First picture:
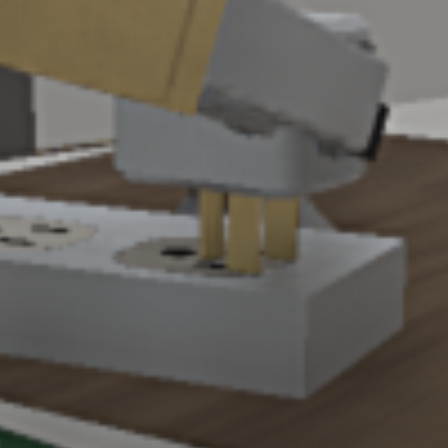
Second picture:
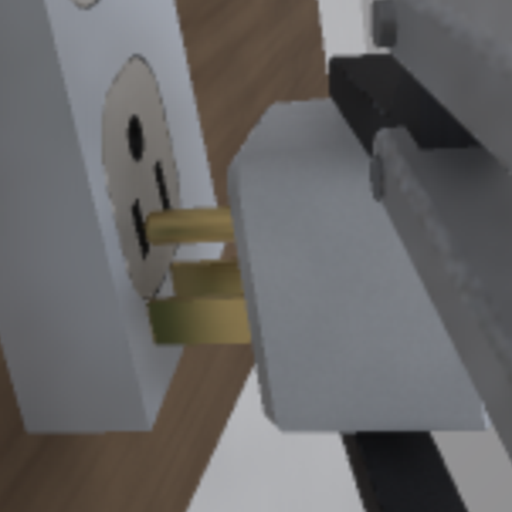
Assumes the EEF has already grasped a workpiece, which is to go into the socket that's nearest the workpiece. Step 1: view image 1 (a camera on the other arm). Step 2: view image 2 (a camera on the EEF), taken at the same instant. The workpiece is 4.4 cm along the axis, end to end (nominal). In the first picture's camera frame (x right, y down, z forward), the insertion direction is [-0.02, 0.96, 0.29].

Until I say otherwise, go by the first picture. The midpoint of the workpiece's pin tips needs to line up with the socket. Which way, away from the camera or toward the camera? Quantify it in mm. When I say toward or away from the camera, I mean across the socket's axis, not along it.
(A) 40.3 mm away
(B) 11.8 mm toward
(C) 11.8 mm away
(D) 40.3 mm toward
C

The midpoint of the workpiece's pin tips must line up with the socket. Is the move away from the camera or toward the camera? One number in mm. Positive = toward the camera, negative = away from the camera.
-11.8
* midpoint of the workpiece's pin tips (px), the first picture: (238, 262)
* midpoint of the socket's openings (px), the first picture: (206, 255)
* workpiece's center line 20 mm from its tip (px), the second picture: (300, 260)
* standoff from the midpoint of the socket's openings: 1.6 mm
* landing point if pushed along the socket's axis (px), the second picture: (145, 268)
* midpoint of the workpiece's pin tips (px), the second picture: (156, 268)

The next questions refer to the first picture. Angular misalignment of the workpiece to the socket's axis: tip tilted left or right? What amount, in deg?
0°
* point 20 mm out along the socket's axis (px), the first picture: (206, 149)
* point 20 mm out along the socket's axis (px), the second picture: (284, 165)
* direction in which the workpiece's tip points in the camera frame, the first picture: [-0.03, 0.96, 0.28]
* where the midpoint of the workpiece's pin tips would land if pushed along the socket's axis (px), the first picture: (238, 270)
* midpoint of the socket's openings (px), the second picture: (144, 175)
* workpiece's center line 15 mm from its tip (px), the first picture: (240, 180)

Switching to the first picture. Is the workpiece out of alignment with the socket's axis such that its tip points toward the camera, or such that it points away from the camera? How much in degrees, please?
0°
